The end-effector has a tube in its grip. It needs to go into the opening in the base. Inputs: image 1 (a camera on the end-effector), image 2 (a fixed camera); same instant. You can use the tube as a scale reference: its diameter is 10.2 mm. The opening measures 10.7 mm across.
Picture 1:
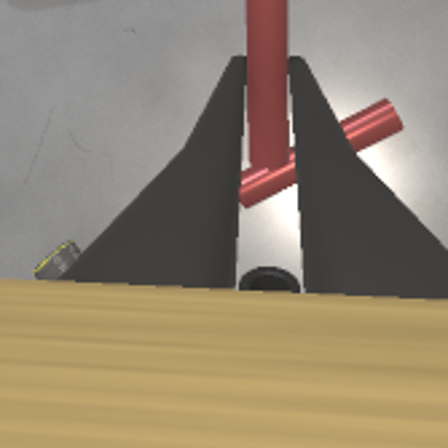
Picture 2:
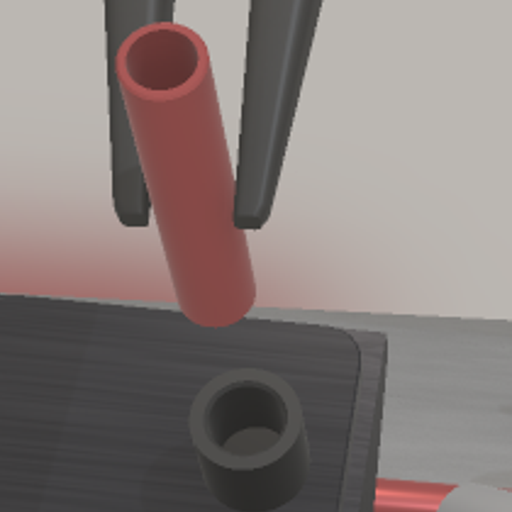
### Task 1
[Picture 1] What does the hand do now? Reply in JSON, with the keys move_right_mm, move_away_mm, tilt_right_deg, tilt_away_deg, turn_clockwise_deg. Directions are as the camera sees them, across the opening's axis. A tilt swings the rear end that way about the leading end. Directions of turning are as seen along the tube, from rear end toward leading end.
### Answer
{"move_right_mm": 0.0, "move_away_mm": 0.2, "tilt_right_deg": 0, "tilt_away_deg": 0, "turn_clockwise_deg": 0}
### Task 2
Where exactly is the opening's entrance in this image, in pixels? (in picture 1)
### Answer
(269, 286)
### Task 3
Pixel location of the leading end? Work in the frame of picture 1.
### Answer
(268, 159)
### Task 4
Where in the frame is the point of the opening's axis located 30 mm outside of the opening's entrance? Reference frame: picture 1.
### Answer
(268, 181)
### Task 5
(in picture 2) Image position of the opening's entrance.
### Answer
(245, 418)
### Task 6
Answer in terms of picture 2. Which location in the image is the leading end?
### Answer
(216, 292)
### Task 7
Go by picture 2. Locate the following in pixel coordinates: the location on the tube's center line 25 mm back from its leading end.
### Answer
(192, 189)
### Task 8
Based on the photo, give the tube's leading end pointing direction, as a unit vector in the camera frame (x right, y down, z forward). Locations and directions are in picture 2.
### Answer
[0.00, 0.42, 0.91]
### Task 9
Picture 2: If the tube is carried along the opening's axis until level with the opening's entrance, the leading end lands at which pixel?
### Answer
(245, 417)
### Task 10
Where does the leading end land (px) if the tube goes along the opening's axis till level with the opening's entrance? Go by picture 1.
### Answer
(269, 287)
